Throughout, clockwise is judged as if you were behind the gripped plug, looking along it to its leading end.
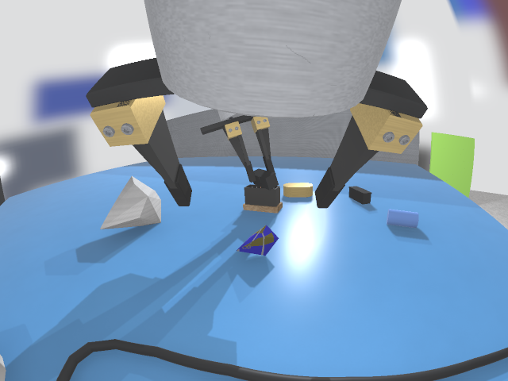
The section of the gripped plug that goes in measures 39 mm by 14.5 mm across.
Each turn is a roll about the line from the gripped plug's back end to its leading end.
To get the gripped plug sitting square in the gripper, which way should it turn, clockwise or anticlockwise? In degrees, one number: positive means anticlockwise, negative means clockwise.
-16
